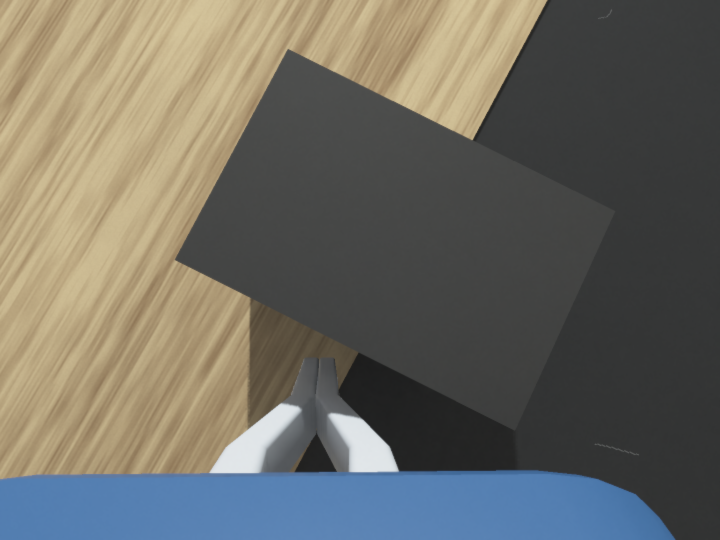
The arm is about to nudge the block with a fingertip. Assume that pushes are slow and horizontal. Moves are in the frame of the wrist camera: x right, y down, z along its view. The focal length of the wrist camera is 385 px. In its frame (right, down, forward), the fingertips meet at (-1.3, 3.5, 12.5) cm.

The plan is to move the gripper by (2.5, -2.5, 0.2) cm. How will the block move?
It slides, and turns counterclockwise by about 20° (seen from above).
